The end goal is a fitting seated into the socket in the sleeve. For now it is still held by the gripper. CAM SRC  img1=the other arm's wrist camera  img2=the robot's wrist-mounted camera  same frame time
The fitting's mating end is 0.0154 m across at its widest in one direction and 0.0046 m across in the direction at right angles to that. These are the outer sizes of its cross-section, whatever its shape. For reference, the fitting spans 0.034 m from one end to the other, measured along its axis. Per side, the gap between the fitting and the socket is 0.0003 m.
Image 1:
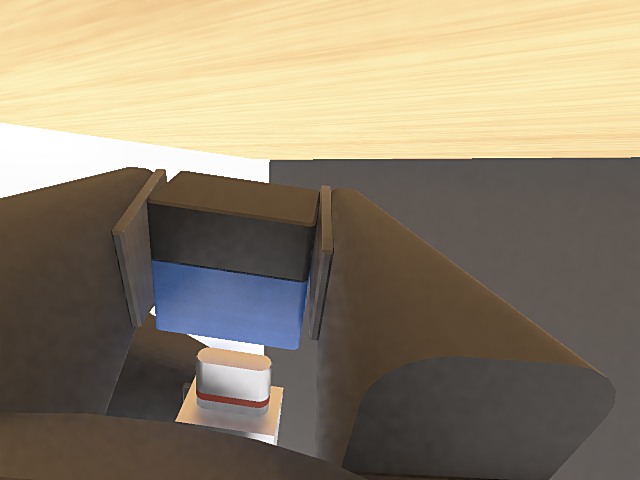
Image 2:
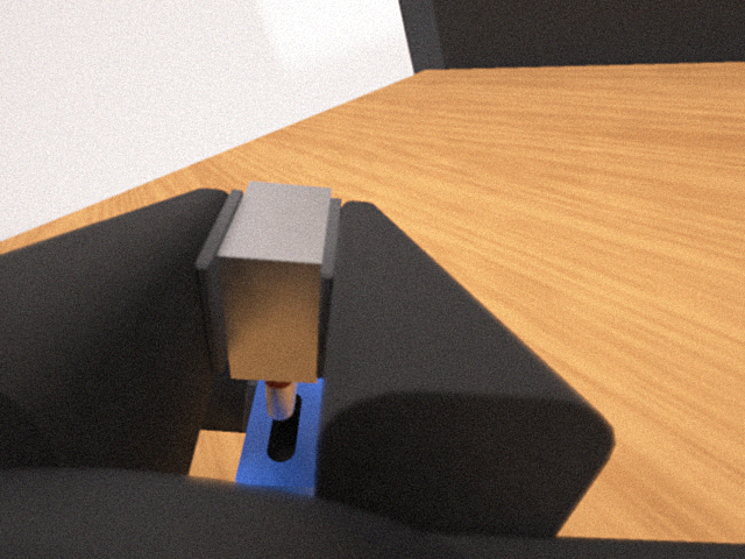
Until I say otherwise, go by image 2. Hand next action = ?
It's lined up and straight, so guide it straight in.
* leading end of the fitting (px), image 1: [234, 358]
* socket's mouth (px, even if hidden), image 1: [236, 314]
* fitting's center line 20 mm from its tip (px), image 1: [231, 425]
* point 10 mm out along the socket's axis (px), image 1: [234, 354]
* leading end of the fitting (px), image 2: [284, 385]
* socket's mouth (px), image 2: [285, 424]
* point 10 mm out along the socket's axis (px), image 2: [284, 390]
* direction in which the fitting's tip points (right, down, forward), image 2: [-0.10, 0.79, 0.60]
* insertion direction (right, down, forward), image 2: [-0.10, 0.79, 0.60]
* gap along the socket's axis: 11.2 mm
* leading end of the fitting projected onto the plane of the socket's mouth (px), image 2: [285, 424]
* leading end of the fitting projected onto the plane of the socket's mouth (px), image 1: [236, 314]
